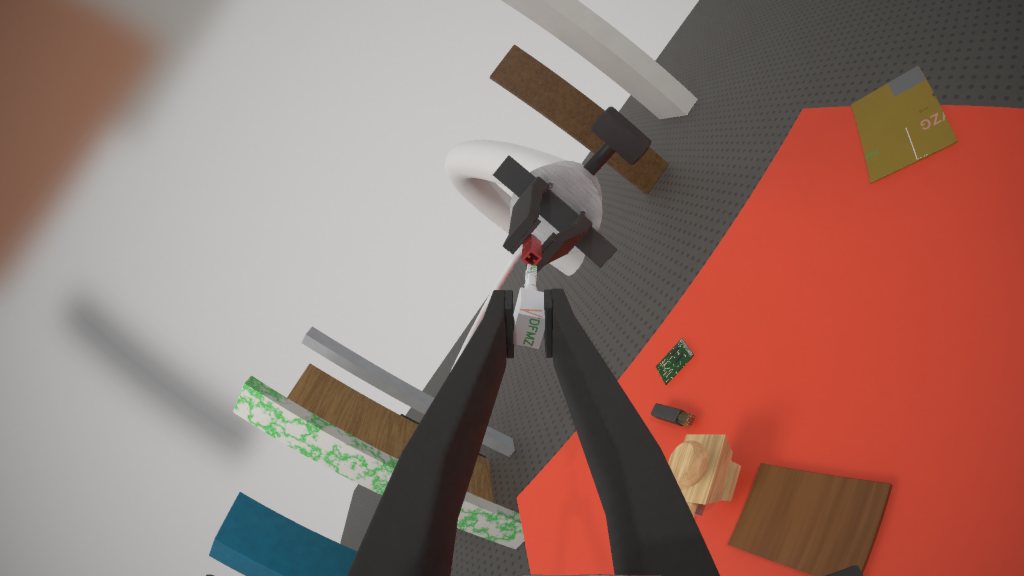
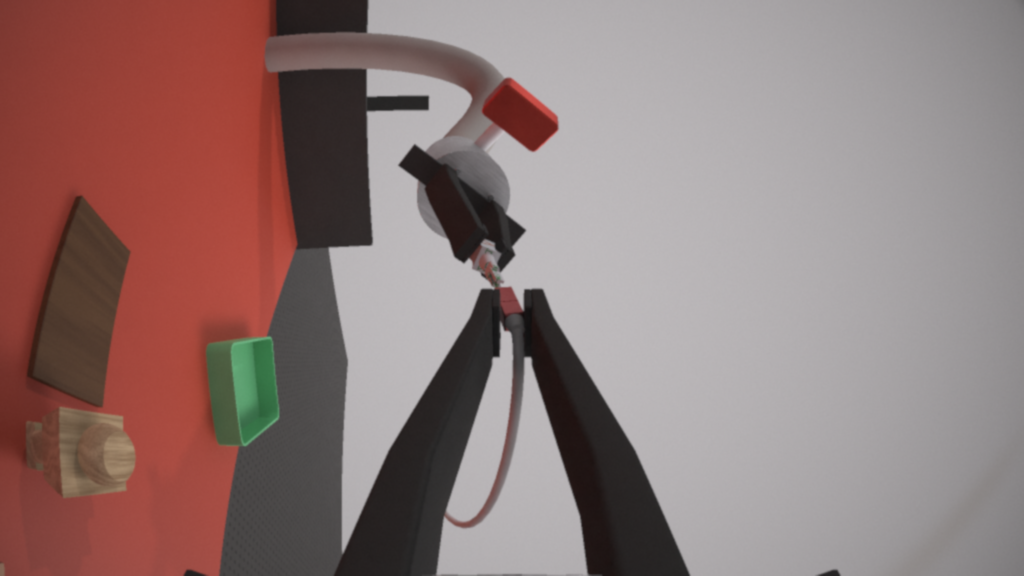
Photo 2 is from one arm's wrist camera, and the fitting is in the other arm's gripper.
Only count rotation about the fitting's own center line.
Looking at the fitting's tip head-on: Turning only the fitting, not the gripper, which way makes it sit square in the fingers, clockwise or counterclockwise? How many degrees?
clockwise, 14°
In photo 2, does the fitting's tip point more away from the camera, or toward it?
toward
